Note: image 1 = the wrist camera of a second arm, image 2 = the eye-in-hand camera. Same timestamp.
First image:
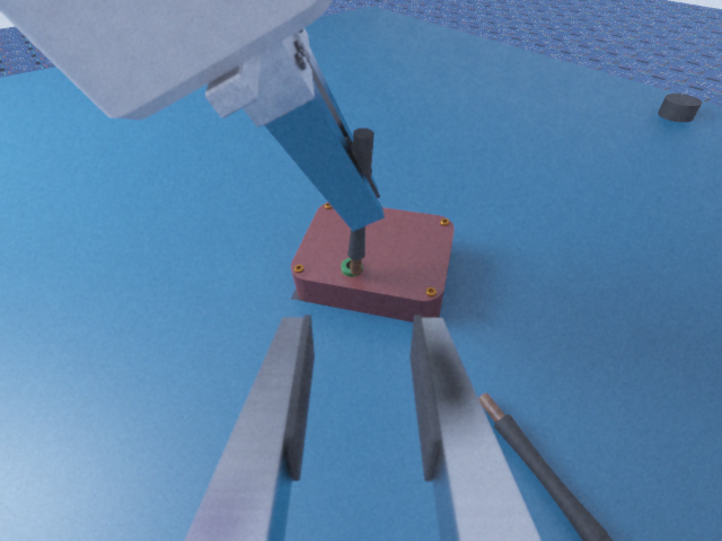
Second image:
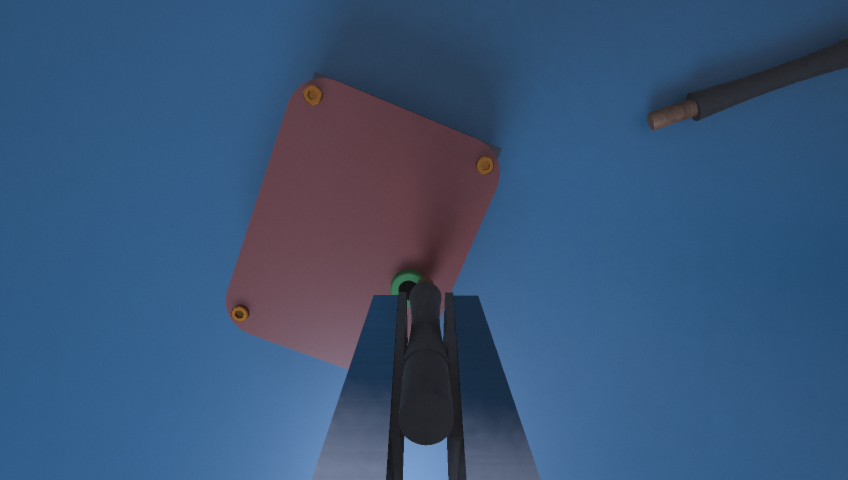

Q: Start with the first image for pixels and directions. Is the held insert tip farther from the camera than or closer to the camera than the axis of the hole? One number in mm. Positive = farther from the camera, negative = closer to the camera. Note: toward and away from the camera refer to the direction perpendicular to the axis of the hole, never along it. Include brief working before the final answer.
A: The first image: leading end at [355, 271], hole at [351, 264]
The second image: leading end at [425, 286], hole at [408, 290]
Let g be the gap along the axis, d the offset away from the first image's camera, and s the offset to the right in the first image
s ≈ 1.5 mm
In the first image it looks -3.1 mm out along the axis: 0.67 g + 0.74 d = -3.1
In the second image it looks 4.4 mm across the axis (right is positive): -1.0 d - 0.04 s = 4.4
Solving: g = 0.3 mm, d = -4.5 mm
So: -4.5
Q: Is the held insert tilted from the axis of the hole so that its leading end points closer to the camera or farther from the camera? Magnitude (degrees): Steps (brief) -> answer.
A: If it were straight, the held insert would be seen about 41° from end-on
It's seen about 42° from end-on
Its tail end leans 42 - 41 = 1° farther from the camera, so its leading end points closer to the camera
So: 1° closer
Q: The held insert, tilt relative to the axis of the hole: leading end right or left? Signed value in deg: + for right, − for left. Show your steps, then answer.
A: Leading end at [355, 271]
50 mm back along its center line: [360, 184]
If it were straight, that would be at [348, 185]
The difference has a component of 12.1 px right
At about 2.61 px/mm, that's 12.1 / 2.61 = 4.6 mm
Its tail end leans asin(4.6 / 50) = 5° that way, so its leading end points left
So: -5
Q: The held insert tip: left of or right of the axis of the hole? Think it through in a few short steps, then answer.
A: Leading end at [355, 271], hole at [351, 264]
Gap along the axis ≈ 0.4 mm
Pushed straight in, it lands at [355, 271]
Its miss has a component of 3.2 px right
Scale that way ≈ 2.1 px/mm
Offset = 3.2 / 2.1 = 1.5 mm
So: Right
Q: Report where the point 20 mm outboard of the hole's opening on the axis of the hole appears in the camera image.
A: [349, 234]
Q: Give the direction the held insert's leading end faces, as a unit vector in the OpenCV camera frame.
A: [-0.05, 0.66, 0.75]
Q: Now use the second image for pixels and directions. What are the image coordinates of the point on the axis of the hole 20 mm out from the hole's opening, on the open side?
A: [406, 319]
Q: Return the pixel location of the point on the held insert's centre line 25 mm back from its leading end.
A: [425, 313]
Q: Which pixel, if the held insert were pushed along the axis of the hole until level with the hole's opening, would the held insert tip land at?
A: [425, 285]
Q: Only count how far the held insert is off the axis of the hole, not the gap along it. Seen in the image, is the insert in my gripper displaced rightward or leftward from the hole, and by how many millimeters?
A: Rightward, 4.5 mm
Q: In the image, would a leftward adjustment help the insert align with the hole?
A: Yes
